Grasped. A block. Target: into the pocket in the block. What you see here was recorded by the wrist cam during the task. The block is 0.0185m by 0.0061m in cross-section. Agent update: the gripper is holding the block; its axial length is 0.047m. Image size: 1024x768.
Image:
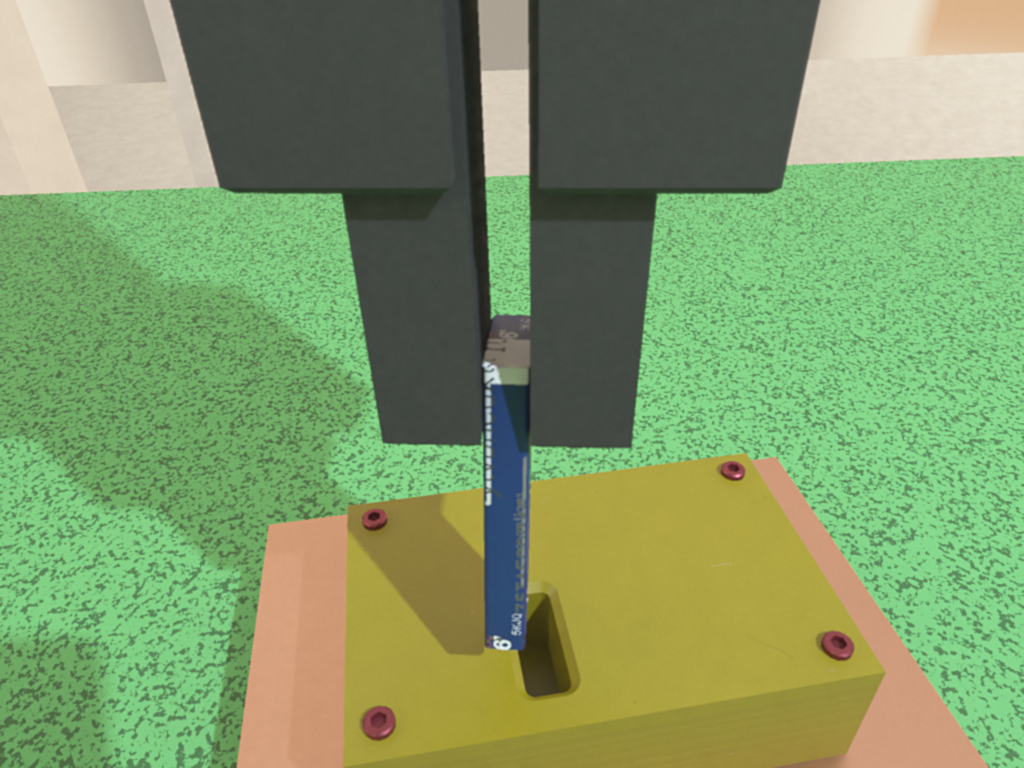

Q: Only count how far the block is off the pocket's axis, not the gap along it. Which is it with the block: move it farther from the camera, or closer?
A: Move it farther from the camera, 1 mm.
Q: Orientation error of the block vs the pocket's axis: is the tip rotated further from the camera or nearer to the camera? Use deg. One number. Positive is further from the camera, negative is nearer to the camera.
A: -11
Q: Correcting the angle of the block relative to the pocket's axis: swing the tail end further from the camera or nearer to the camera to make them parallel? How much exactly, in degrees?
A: 11° nearer
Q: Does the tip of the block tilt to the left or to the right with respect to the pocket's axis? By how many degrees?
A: 2° left
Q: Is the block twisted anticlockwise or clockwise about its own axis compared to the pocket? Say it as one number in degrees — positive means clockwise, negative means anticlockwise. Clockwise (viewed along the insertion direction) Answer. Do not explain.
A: 12
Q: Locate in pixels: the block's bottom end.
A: (507,607)
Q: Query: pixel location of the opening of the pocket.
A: (538,636)
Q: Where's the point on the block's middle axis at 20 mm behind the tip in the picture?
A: (508,504)
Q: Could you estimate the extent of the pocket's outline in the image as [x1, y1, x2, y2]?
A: [506, 586, 573, 694]
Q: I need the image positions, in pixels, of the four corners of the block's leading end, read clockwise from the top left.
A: (493,568), (528,570), (524,651), (484,649)
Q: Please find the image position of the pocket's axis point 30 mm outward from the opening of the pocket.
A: (538,512)
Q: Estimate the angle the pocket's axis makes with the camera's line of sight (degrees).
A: 35
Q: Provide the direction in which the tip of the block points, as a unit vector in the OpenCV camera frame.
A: [-0.01, 0.90, 0.43]
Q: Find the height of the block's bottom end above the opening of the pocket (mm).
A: 9
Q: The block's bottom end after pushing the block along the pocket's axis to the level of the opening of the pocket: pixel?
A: (509,641)
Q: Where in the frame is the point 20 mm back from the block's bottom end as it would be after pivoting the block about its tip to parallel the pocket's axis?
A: (504,520)
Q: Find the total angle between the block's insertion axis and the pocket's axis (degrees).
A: 11
